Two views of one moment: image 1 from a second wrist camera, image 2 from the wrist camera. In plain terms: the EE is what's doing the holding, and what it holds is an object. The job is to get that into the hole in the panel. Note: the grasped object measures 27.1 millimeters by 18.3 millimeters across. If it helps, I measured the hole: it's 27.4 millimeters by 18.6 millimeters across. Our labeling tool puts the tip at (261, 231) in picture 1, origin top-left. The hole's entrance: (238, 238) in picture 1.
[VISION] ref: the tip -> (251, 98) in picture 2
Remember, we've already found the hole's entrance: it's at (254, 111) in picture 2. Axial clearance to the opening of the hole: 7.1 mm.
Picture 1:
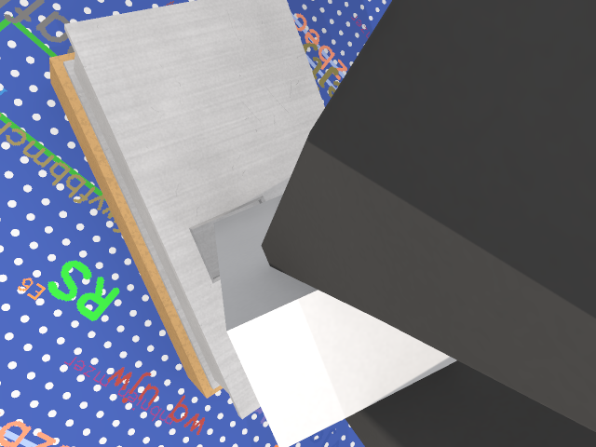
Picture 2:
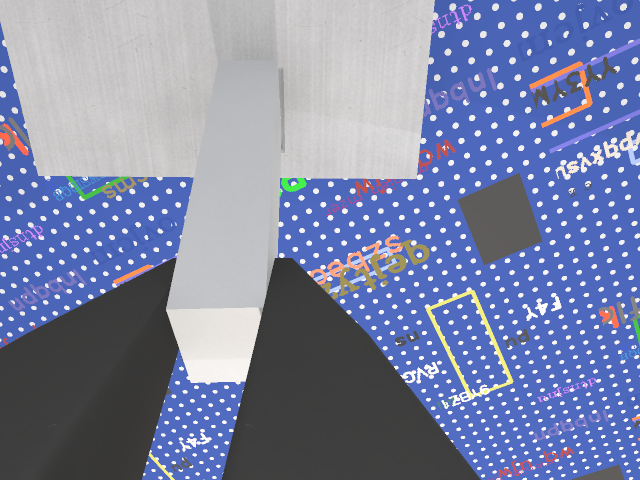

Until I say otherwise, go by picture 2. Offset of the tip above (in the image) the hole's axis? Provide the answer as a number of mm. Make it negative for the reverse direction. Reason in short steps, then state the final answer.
Tip at (251, 98), hole at (254, 111)
Gap along the axis ≈ 7.1 mm
Pushed straight in, it lands at (254, 94)
Its miss has a component of 17.3 px up in the image
Scale that way ≈ 2.94 px/mm
Offset = 17.3 / 2.94 = 5.9 mm
=> 5.9
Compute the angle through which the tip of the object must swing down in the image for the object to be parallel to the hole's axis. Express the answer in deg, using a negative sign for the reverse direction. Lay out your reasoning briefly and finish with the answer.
Tip at (251, 98)
50 mm back along its center line: (240, 199)
If it were straight, that would be at (230, 143)
The difference has a component of 60.3 px down in the image
At about 3.75 px/mm, that's 60.3 / 3.75 = 16.1 mm
Its tail end leans asin(16.1 / 50) = 19° that way, so its tip points up in the image
=> 19
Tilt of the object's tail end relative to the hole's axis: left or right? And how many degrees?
1° right
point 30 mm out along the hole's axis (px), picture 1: (275, 239)
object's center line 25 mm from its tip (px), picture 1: (271, 245)
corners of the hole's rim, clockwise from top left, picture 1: (192, 229), (261, 199), (280, 245), (214, 279)
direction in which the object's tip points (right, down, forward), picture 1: [-0.21, -0.13, 0.97]
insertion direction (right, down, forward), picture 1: [-0.49, 0.02, 0.87]
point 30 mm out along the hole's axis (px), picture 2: (244, 135)
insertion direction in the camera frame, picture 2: [-0.01, -0.46, 0.89]
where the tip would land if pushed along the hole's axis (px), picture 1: (253, 231)
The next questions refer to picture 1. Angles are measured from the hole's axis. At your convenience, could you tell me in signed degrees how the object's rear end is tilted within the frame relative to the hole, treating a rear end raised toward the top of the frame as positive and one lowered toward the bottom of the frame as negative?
-9°
